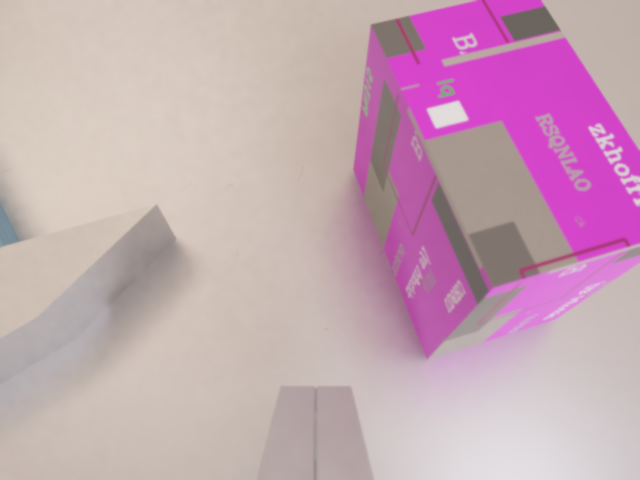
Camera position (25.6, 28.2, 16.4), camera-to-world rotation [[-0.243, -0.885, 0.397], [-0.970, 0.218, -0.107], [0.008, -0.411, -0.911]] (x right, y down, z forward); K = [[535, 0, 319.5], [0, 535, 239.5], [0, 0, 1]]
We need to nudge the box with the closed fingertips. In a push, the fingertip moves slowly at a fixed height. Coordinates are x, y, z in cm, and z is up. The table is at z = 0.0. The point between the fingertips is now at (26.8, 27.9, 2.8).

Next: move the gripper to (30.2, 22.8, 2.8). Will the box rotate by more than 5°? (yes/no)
yes

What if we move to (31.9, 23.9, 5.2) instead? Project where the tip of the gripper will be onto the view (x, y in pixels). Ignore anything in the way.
(423, 164)

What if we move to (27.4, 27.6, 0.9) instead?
(318, 409)
